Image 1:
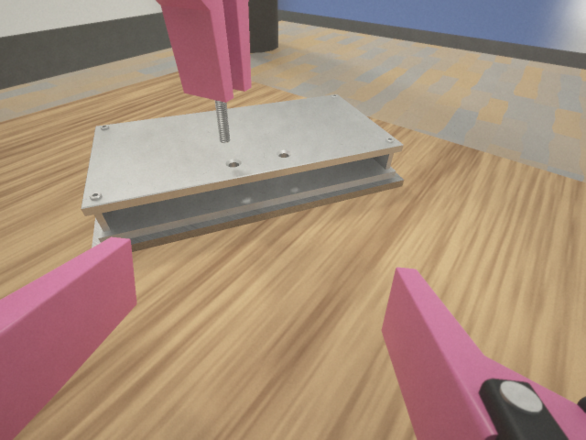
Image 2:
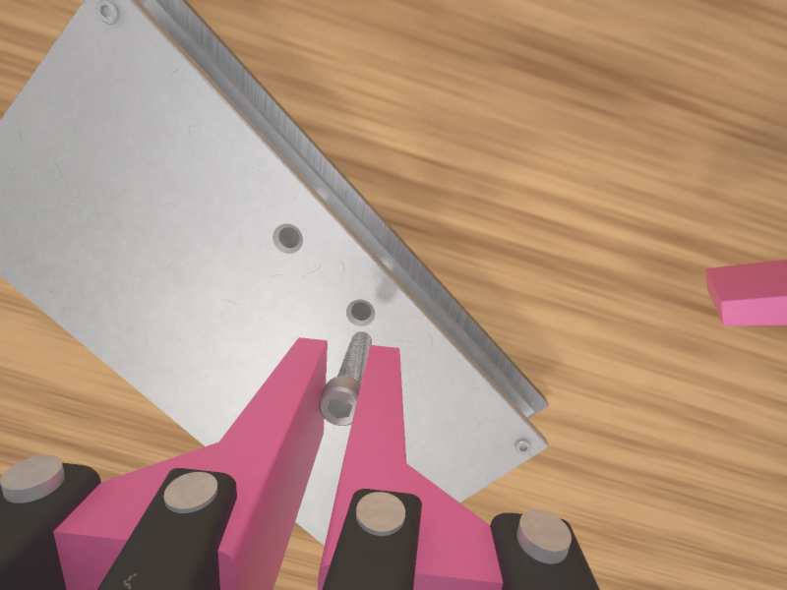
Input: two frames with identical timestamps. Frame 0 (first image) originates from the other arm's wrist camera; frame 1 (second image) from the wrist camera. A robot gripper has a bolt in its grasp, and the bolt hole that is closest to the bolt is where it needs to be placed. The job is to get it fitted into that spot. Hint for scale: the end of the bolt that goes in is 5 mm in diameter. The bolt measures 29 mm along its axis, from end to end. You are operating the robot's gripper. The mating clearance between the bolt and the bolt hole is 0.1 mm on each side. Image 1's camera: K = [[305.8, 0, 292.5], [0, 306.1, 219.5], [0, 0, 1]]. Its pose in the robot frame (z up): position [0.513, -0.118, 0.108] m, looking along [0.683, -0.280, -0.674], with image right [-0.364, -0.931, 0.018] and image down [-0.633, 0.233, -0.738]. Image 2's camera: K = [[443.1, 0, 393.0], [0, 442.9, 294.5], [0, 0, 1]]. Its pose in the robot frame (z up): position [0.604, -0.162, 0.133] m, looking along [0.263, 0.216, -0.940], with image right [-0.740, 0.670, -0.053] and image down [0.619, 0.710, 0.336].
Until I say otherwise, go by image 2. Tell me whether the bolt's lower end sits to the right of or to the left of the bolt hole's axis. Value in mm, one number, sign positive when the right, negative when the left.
2.3
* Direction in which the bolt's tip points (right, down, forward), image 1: [-0.05, 0.73, 0.68]
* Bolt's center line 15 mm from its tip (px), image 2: (352, 370)
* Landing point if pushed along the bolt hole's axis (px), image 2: (367, 320)
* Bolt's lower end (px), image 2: (361, 340)
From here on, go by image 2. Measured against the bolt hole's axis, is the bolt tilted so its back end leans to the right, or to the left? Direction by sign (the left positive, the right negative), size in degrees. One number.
1
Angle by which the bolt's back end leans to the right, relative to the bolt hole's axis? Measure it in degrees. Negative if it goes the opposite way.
-1
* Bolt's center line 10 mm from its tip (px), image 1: (222, 120)
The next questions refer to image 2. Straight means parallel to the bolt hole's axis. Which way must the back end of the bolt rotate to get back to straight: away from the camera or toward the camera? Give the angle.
Away from the camera, 2°
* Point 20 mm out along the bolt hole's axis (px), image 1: (228, 124)
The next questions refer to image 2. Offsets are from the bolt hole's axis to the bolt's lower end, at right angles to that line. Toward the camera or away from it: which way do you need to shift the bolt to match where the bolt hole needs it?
Toward
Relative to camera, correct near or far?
Near
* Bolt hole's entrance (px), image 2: (360, 313)
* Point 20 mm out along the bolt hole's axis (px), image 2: (349, 347)
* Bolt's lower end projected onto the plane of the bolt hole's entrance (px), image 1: (228, 164)
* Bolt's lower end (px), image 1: (224, 140)
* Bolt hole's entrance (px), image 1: (233, 163)
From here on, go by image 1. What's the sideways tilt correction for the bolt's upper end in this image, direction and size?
Left, 2°
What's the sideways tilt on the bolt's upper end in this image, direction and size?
Right, 2°
